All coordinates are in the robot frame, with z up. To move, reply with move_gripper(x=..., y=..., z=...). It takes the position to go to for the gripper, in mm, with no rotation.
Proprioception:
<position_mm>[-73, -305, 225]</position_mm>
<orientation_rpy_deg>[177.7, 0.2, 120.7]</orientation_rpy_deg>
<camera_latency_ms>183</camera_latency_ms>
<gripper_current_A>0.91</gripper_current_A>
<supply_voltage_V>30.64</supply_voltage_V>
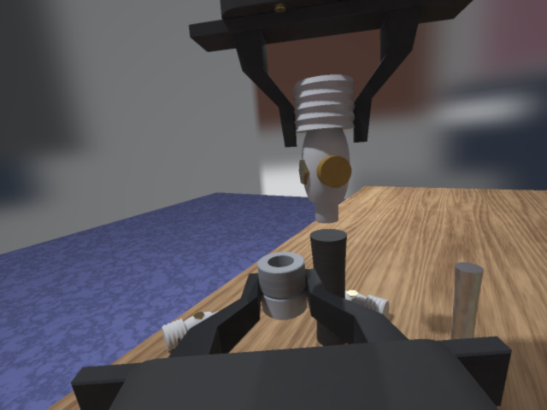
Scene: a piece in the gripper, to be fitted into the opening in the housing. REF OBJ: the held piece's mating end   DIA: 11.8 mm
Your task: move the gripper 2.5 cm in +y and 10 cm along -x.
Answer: move_gripper(x=-173, y=-280, z=225)
